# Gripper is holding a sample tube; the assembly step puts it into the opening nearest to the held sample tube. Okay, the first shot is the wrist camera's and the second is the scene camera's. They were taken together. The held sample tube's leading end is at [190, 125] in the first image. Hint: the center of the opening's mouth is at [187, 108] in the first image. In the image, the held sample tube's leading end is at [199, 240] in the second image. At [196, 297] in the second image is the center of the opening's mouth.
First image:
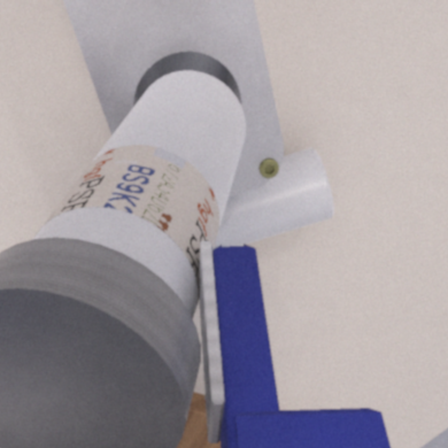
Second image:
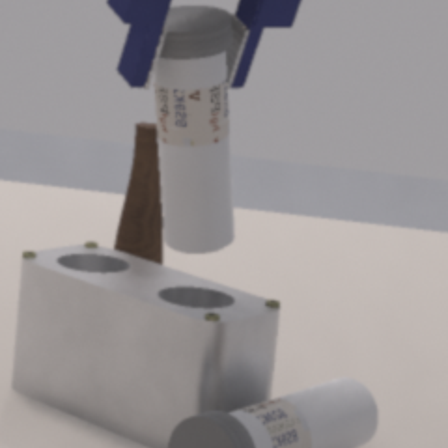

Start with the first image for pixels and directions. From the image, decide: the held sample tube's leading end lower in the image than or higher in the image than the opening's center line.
Higher
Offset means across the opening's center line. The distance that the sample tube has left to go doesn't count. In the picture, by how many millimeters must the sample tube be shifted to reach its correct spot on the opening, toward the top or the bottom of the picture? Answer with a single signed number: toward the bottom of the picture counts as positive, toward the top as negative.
+1.4 mm
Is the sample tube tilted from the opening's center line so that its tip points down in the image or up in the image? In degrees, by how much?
Up, 5°
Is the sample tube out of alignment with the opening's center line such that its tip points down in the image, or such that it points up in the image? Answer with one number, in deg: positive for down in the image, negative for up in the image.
-5
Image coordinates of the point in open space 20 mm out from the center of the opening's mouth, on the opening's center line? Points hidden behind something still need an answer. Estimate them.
[190, 129]
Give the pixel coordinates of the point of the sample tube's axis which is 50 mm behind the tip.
[136, 234]
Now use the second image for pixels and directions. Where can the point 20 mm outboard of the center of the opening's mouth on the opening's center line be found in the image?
[201, 245]
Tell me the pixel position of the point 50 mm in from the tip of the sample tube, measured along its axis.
[192, 115]
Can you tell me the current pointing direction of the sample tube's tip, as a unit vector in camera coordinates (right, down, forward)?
[0.04, 0.94, 0.34]
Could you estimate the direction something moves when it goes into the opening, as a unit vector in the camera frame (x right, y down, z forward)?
[-0.10, 0.98, 0.14]
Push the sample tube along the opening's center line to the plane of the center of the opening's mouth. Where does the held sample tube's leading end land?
[194, 296]
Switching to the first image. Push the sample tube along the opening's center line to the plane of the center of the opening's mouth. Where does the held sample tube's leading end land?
[187, 103]
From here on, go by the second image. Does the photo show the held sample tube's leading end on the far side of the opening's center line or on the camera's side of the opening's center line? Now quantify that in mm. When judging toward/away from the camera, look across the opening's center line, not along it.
Far side, 1.2 mm
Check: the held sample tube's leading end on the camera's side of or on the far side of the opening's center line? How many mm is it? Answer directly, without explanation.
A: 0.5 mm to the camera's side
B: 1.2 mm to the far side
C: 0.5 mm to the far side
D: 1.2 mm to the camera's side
B
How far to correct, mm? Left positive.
-0.8 mm
